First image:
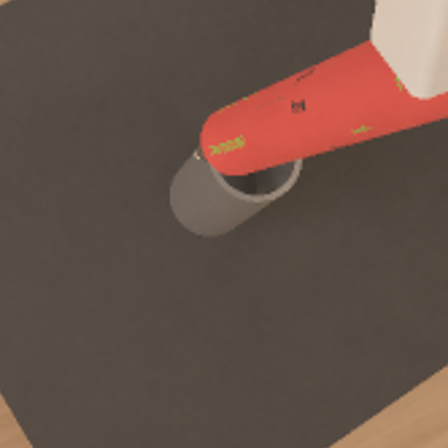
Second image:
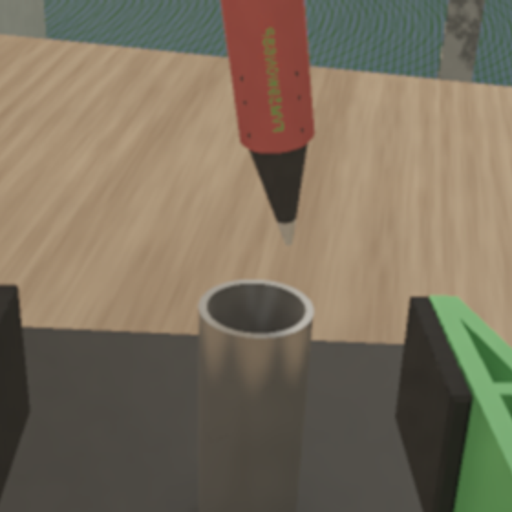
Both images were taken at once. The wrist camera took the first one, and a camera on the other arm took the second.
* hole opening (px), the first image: (255, 154)
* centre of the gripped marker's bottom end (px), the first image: (197, 154)
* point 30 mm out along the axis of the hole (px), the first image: (294, 118)
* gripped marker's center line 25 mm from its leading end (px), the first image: (242, 138)
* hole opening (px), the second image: (256, 307)
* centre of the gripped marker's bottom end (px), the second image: (288, 243)
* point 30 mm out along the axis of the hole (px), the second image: (263, 142)
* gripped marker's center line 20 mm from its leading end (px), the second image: (277, 140)
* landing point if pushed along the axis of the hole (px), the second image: (286, 274)
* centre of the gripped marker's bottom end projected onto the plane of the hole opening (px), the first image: (191, 161)
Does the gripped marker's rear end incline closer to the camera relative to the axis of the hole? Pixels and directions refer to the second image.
yes
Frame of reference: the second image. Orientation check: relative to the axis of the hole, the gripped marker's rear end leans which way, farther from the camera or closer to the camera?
closer
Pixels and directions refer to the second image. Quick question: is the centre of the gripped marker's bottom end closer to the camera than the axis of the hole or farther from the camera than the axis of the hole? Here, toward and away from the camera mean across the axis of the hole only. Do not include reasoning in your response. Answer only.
farther
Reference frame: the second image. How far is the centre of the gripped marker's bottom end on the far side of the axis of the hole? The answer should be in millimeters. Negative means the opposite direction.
13
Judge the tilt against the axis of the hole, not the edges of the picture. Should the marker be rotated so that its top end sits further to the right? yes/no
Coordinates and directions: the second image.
yes
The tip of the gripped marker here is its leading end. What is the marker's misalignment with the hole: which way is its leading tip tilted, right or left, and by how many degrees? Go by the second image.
Right, 9 degrees
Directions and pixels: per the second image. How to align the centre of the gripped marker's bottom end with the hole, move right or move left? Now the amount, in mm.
5 mm left
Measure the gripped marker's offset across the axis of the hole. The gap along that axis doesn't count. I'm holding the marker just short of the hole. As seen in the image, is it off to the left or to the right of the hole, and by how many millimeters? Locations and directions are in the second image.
To the right, 5 mm
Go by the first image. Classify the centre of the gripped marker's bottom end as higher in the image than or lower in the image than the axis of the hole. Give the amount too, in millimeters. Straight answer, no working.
2 mm lower
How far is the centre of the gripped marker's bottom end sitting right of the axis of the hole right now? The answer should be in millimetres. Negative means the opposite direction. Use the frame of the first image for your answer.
-14
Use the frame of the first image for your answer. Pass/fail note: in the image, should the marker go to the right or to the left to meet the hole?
To the right
